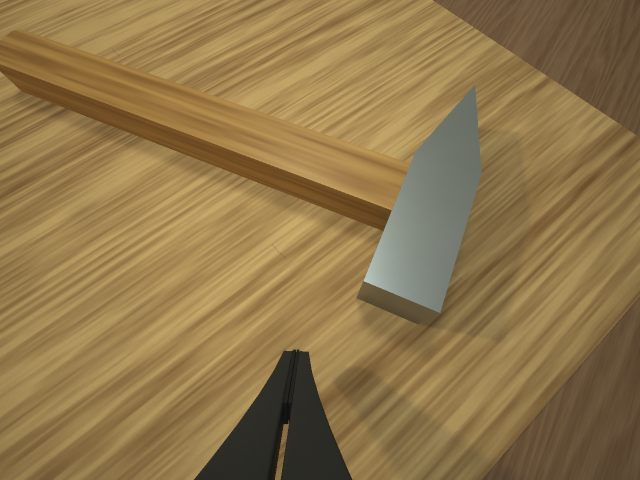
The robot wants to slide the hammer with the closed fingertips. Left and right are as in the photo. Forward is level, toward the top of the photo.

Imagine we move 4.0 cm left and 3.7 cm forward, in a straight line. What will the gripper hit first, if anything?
Nothing

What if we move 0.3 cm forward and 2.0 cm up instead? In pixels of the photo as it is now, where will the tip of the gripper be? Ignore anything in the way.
(291, 346)

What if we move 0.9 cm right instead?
(319, 358)
